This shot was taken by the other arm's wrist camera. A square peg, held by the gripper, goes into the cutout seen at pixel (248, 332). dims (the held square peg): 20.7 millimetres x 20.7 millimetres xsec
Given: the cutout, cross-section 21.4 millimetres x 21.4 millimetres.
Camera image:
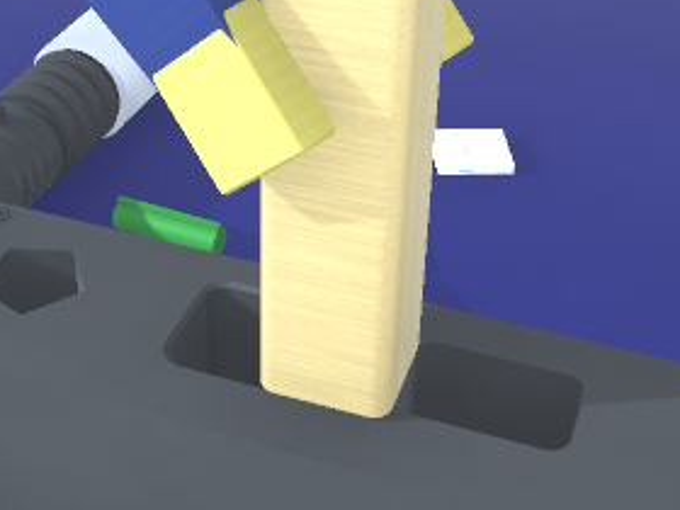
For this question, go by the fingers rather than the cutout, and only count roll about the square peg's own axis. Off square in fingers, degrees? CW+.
-19.9°
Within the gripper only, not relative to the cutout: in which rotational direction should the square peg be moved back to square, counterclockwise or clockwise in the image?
Clockwise
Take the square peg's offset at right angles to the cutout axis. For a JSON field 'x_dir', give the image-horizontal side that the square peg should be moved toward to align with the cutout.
left
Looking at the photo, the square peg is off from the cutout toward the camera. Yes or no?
Yes
